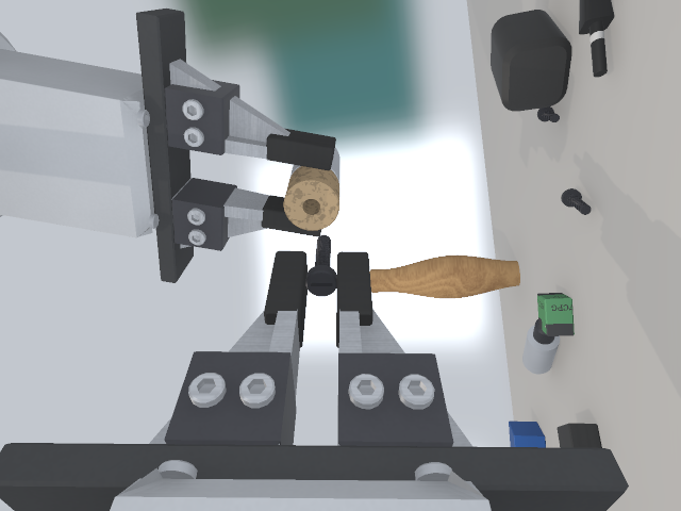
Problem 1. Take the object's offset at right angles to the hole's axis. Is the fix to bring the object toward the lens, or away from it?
Toward the lens, 2.9 mm.
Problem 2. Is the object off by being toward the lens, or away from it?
Away from the lens, 2.9 mm.
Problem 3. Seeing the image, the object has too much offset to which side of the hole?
The right
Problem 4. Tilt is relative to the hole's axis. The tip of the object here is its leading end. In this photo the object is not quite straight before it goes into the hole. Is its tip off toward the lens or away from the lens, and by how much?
Away from the lens, 2°
